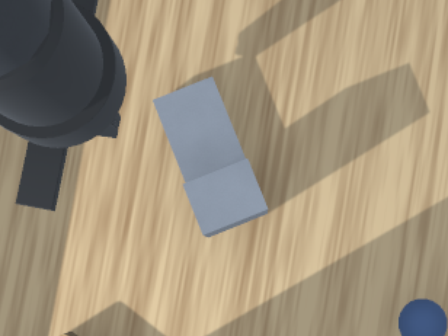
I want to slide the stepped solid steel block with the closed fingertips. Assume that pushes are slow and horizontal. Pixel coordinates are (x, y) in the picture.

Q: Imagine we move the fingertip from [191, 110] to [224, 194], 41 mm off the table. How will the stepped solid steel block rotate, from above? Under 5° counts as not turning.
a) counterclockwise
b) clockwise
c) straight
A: c
